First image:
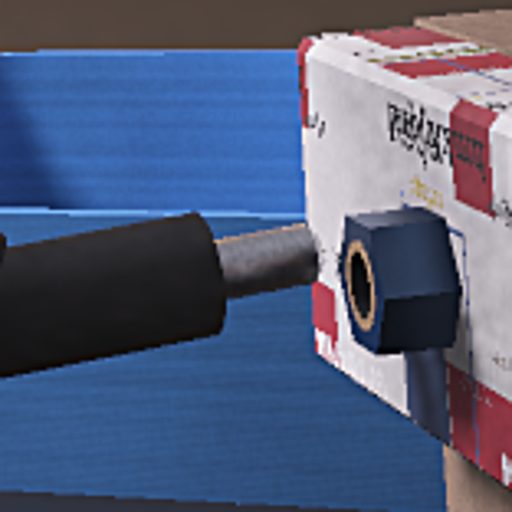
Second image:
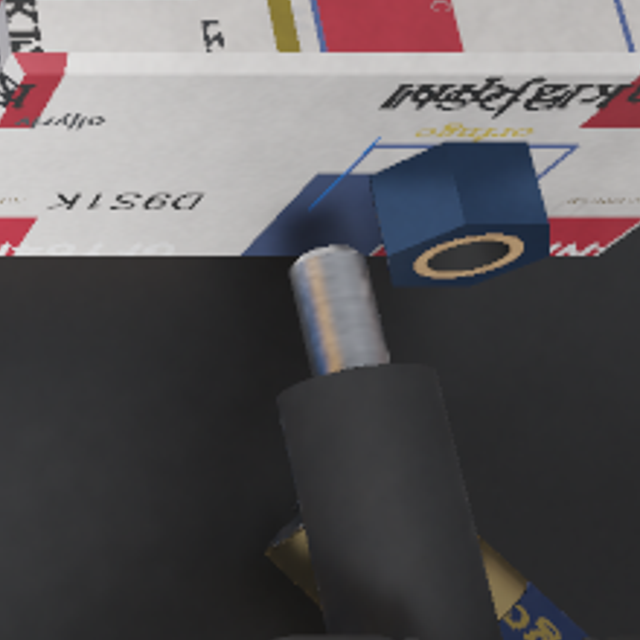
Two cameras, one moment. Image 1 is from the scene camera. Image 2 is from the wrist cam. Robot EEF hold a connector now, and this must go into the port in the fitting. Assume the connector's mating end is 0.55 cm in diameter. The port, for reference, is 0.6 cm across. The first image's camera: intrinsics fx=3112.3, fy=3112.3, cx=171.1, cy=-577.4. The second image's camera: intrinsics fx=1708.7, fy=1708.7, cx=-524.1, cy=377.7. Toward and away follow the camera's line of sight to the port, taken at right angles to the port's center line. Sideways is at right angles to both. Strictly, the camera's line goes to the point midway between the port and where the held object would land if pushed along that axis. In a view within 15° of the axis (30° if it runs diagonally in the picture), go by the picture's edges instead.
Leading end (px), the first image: (316, 252)
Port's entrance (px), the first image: (360, 285)
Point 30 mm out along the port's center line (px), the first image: (32, 325)
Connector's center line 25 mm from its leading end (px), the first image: (59, 302)
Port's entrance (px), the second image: (468, 256)
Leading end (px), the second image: (324, 255)
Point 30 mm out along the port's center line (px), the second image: (556, 626)
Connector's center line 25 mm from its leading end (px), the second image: (396, 565)
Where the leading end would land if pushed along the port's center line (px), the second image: (323, 251)
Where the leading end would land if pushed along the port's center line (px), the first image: (319, 251)
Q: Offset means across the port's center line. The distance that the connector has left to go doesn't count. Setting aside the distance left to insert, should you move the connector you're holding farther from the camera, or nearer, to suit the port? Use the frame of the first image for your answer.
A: Nearer
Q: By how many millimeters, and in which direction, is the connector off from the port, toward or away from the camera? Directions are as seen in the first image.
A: 11 mm away from the camera
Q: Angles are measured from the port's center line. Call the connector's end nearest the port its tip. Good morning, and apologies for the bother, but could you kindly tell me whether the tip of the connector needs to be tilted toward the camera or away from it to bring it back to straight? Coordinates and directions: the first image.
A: Toward
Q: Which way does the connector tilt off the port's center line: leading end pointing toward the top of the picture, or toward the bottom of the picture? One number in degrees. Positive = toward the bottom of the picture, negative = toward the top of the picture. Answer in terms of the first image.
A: -4
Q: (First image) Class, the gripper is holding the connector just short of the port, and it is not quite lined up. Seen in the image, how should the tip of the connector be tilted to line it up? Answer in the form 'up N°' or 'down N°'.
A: down 4°
